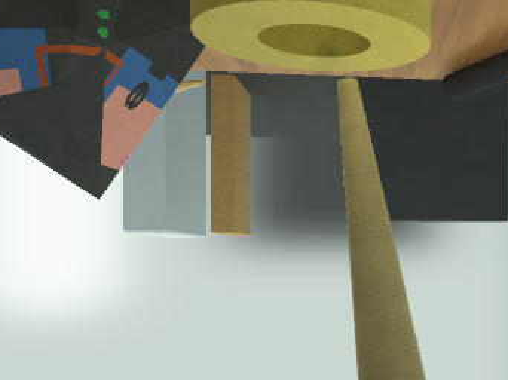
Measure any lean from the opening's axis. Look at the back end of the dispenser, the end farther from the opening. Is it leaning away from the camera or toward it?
Toward it
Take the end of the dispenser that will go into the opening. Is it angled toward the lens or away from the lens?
Away from the lens
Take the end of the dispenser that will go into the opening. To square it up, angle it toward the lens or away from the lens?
Toward the lens
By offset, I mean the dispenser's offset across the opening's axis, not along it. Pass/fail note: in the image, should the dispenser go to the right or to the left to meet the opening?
To the left
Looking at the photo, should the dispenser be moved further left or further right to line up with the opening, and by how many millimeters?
Further left, 2.4 mm
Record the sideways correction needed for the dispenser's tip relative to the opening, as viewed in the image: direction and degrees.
Right, 8°
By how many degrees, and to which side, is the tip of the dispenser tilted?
8° to the left
